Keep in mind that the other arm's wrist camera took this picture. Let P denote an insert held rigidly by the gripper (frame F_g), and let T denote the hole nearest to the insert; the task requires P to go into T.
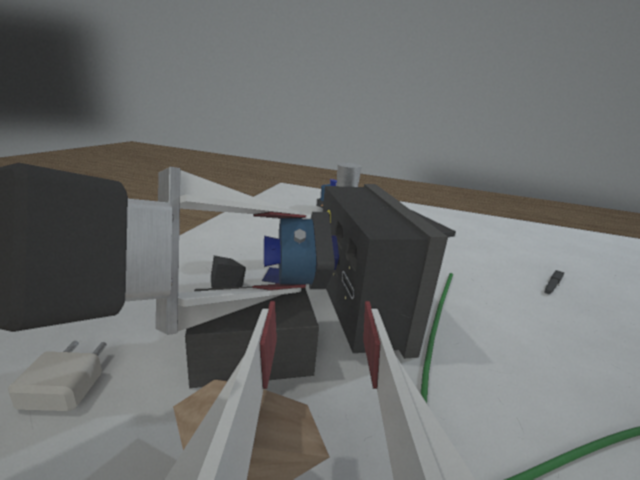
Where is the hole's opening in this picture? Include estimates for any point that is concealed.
(351, 253)
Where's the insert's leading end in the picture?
(335, 251)
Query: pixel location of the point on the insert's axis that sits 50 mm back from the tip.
(268, 250)
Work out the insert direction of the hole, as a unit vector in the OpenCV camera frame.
[0.98, 0.00, 0.22]
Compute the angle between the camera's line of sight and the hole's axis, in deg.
72 degrees
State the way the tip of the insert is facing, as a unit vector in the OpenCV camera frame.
[0.98, 0.01, 0.18]
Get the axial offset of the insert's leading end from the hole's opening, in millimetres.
13 mm
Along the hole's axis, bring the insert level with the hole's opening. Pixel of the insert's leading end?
(351, 251)
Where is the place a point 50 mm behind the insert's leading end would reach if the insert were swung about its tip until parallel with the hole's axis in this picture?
(268, 251)
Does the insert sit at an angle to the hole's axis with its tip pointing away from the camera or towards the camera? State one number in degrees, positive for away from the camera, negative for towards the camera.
-2
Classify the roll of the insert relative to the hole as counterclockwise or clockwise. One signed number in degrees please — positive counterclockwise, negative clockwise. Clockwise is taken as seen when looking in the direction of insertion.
-36
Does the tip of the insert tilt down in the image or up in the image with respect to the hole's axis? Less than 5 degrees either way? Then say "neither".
neither
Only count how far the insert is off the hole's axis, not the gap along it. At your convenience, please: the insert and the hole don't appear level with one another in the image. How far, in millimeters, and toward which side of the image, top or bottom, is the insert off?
Toward the top, 2 mm
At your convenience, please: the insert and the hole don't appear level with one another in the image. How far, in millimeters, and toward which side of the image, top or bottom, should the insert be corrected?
Toward the bottom, 2 mm
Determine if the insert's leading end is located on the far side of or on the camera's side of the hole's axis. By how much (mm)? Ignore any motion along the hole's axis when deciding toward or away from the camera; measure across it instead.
Can't tell exactly from this view: somewhere between 7 mm to the camera's side and 4 mm to the far side. I'd look again from closer, or from another side.
